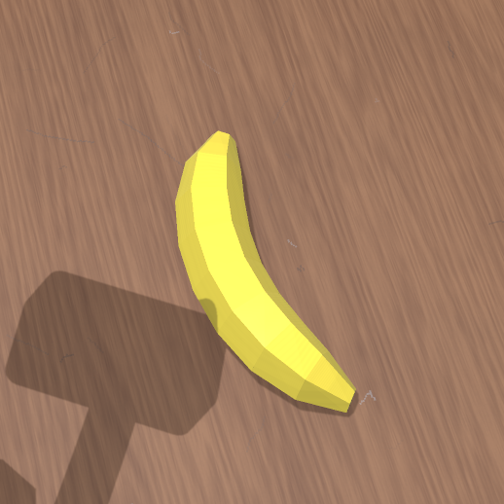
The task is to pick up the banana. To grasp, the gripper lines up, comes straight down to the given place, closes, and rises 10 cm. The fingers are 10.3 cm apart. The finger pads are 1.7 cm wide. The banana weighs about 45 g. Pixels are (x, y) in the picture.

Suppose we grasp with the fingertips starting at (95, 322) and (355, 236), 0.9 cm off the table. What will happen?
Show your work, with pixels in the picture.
Way in: clear.
The fingers overlap it by 1.5 cm from their tips.
Width at the pads: 2.8 cm
Once gripped, the pads press on it about 5° from head-on.
Weight: about 45 g
Center of mass: (240, 272), 0.5 cm horizontally from the middle of where it's gripped
The pads can hold that.
Answer: It's held firmly, and lifts cleanly.
